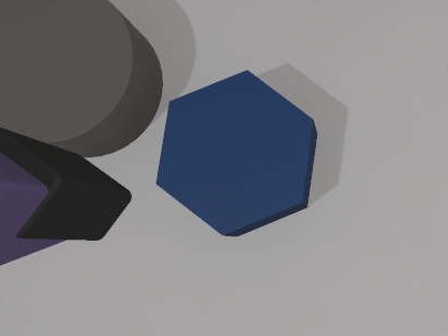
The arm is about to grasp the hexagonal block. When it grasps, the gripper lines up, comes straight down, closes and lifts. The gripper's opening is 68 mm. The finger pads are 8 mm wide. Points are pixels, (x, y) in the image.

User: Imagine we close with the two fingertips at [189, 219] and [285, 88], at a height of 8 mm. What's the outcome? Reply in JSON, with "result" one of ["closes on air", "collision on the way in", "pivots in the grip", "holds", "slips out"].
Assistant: {"result": "holds"}
